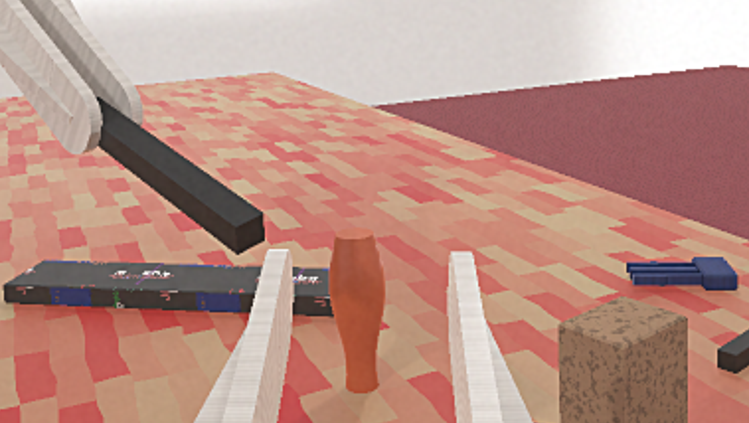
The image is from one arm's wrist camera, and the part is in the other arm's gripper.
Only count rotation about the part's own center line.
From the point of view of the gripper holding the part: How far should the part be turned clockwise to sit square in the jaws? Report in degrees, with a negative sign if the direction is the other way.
-11

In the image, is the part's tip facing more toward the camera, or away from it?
Toward

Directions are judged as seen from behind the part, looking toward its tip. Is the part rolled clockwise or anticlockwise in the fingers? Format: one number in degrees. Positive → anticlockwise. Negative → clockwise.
-11
